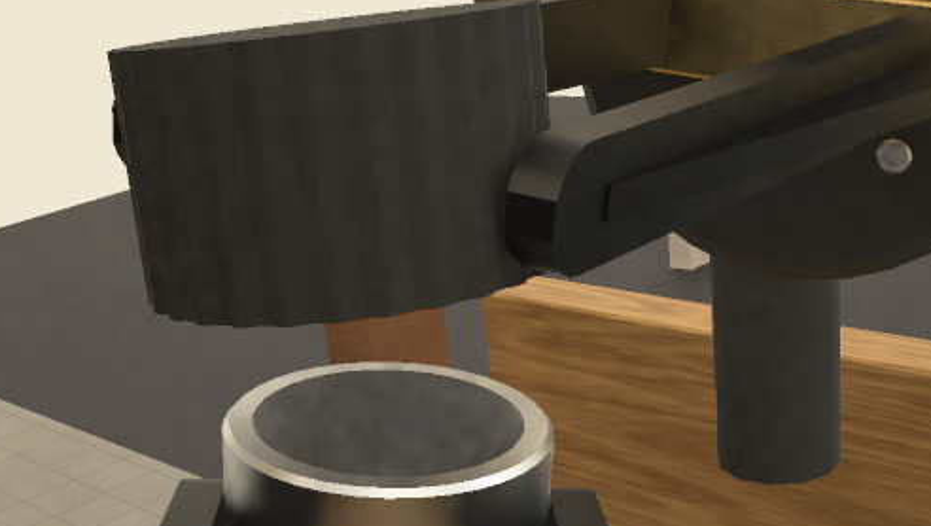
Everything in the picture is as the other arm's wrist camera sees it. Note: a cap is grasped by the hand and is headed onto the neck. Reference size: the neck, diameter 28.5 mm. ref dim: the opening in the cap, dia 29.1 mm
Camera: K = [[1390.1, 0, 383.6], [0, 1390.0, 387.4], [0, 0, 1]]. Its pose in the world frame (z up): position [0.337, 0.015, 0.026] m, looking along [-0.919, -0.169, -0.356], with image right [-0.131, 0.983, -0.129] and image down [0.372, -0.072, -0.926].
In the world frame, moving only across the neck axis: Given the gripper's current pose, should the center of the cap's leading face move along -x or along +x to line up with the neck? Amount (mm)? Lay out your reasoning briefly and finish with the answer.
Move right ≈ 3.1 mm, along [-0.13, 0.98, -0.15]
Move farther from the camera ≈ -2.8 mm, along [-0.99, -0.13, 0.01]
x: 3.1 × -0.13 + -2.8 × -0.99 = 2.4 mm
So: 2.4 mm +x

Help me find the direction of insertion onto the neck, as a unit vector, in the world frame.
[0.01, -0.15, -0.99]

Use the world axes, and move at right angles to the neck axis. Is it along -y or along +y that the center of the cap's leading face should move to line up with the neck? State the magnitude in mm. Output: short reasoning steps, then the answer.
Move right ≈ 3.1 mm, along [-0.13, 0.98, -0.15]
Move farther from the camera ≈ -2.8 mm, along [-0.99, -0.13, 0.01]
y: 3.1 × 0.98 + -2.8 × -0.13 = 3.4 mm
So: 3.4 mm +y

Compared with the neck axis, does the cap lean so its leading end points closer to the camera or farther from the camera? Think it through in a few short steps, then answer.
If it were straight, the cap would be seen about 73° from end-on
It's seen about 78° from end-on
Its back end leans 78 - 73 = 5° farther from the camera, so its leading end points closer to the camera
So: Closer

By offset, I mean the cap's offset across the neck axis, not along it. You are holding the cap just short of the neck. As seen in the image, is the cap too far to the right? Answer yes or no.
No

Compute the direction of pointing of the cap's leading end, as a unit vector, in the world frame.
[0.08, 0.00, -1.00]

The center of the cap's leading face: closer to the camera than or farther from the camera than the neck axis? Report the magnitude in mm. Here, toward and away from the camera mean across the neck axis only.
2.8 mm farther
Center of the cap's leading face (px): [354, 273]
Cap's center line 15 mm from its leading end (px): [332, 93]
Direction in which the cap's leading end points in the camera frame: [0.11, 0.95, 0.28]
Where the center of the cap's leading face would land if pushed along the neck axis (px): [352, 405]
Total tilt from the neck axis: 9°
